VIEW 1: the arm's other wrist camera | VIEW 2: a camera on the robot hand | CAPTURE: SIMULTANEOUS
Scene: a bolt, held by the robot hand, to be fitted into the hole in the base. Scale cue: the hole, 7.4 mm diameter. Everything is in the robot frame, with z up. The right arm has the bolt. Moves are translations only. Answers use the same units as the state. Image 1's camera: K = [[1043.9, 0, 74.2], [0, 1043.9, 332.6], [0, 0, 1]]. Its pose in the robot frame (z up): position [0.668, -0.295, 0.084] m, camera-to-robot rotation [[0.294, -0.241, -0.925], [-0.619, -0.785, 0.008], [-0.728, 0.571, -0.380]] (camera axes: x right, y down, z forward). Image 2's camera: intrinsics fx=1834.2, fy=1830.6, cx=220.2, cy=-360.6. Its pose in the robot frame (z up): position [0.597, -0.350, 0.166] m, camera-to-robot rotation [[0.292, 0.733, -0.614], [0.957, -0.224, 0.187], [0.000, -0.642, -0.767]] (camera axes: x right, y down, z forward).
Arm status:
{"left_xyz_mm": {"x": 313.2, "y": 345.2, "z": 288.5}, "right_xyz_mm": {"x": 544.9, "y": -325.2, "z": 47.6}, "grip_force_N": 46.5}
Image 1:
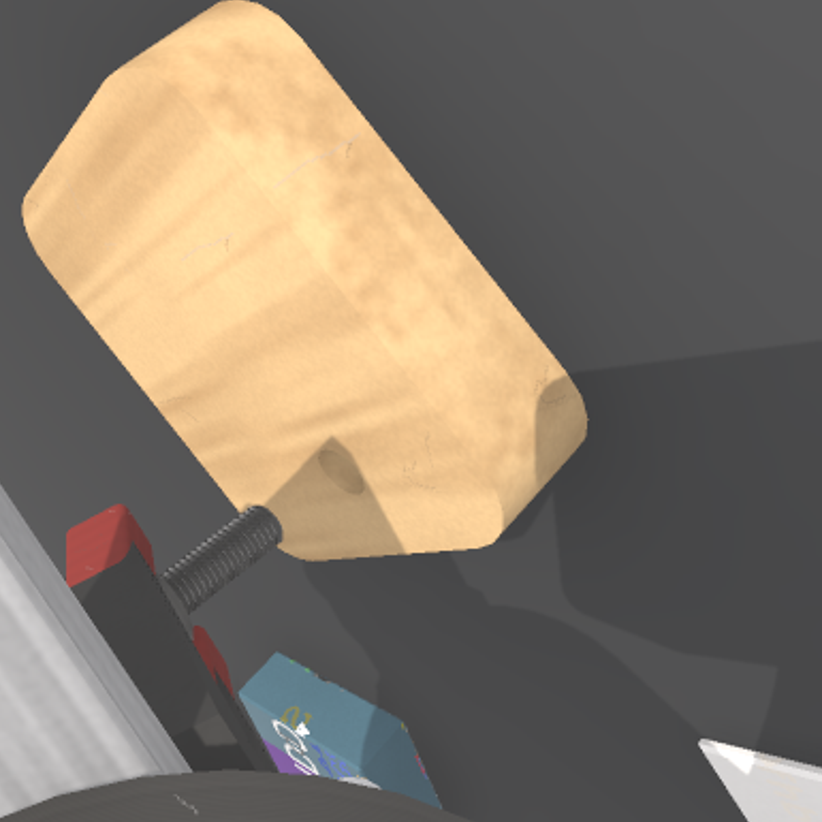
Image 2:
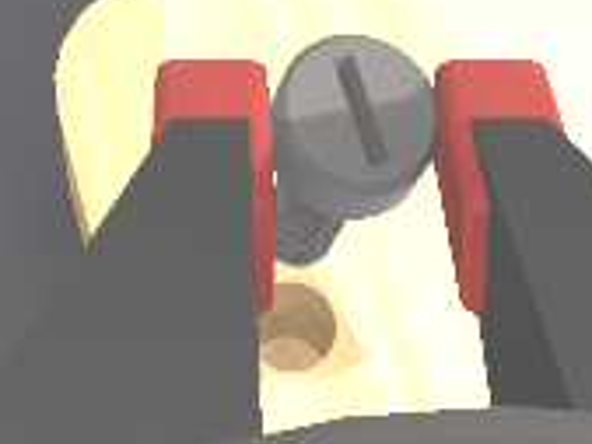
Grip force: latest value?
46.5 N
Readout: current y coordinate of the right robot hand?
-325.2 mm
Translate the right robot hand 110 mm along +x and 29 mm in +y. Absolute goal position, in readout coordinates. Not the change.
{"x": 654.9, "y": -296.2, "z": 47.6}
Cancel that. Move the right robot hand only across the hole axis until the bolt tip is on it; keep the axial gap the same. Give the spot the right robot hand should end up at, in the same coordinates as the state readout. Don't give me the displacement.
{"x": 548.1, "y": -326.3, "z": 47.6}
